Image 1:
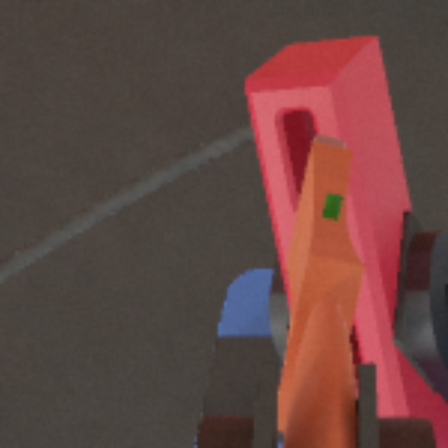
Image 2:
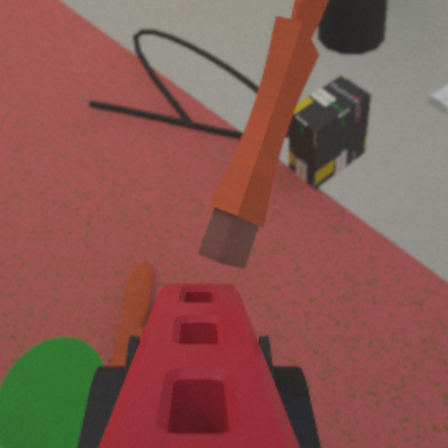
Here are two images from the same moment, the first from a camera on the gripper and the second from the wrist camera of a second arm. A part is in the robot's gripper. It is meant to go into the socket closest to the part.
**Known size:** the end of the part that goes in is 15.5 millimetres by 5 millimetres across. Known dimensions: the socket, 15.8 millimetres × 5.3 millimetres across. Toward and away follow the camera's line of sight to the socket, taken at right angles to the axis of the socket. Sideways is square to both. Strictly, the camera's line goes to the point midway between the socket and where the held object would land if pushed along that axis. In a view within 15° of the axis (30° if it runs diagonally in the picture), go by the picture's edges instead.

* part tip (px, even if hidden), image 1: [319, 187]
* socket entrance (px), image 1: [303, 162]
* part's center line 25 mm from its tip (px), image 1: [318, 256]
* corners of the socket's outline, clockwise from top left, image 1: [278, 114], [309, 111], [329, 211], [298, 213]
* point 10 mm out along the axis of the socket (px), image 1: [279, 190]
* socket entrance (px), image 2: [198, 293]
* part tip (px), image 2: [222, 261]
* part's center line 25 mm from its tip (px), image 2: [264, 136]
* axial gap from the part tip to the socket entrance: 0.006 m
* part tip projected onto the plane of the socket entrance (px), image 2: [222, 295]
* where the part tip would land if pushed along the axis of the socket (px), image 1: [332, 171]

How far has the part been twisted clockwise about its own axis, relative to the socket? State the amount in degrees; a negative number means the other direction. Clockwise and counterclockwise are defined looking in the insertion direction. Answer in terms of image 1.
+23.1

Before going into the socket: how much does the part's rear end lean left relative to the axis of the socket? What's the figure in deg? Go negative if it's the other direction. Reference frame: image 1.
-11.5

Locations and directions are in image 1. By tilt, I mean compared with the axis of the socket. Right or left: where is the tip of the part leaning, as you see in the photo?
left

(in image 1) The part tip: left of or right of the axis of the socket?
right

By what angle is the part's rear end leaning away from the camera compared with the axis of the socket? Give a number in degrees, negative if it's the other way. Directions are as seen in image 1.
-17.5

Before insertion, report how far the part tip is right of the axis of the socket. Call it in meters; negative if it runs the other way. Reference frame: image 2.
+0.005

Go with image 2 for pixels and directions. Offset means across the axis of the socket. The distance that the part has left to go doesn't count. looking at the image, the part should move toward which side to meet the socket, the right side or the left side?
the left side

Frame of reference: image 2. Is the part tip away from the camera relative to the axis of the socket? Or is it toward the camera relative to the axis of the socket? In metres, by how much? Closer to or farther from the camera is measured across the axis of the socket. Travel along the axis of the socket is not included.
0.001 m toward

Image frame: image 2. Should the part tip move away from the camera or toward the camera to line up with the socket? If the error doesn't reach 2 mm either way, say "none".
none
